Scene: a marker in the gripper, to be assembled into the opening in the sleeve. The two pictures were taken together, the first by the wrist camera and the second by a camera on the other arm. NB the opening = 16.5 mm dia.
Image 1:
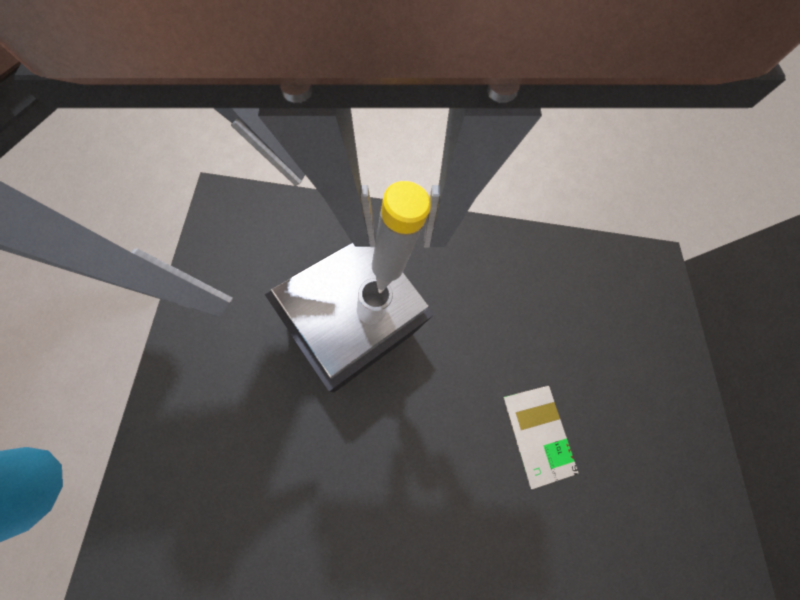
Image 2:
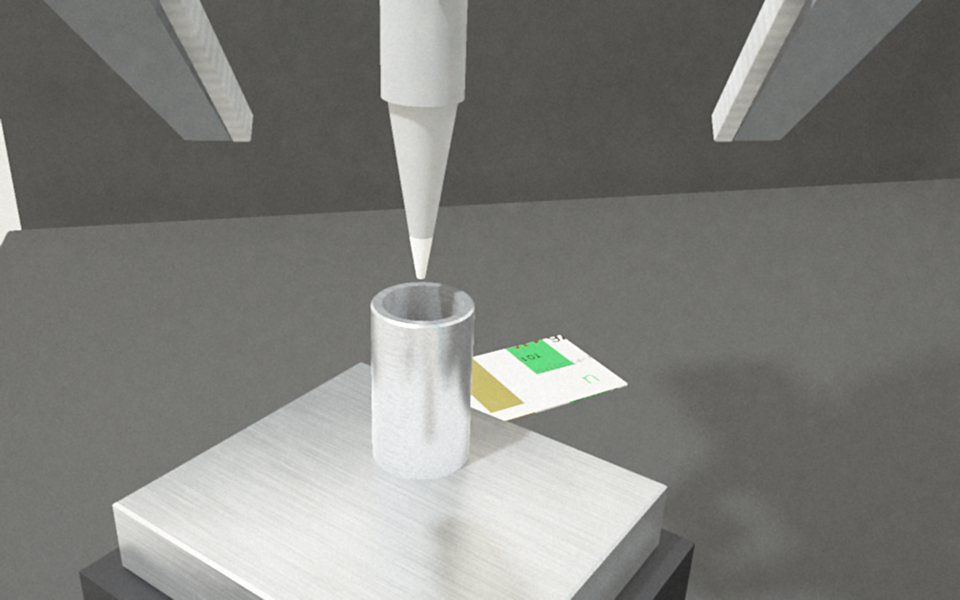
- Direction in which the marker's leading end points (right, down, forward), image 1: [-0.16, 0.30, 0.94]
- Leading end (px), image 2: [420, 277]
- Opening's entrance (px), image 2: [423, 302]
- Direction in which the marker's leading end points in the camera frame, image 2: [-0.04, 0.90, 0.43]
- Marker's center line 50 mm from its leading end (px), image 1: [391, 253]
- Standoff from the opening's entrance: 0.5 cm
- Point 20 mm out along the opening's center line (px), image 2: [424, 208]
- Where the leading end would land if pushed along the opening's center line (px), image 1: [379, 294]

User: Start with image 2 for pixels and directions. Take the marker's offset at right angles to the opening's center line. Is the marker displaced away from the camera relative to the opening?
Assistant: Yes

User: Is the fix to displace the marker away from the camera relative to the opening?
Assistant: No
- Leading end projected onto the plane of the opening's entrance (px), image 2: [420, 298]
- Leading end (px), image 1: [379, 291]
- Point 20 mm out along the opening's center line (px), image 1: [378, 281]
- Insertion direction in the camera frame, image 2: [-0.04, 0.90, 0.43]
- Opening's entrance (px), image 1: [375, 293]
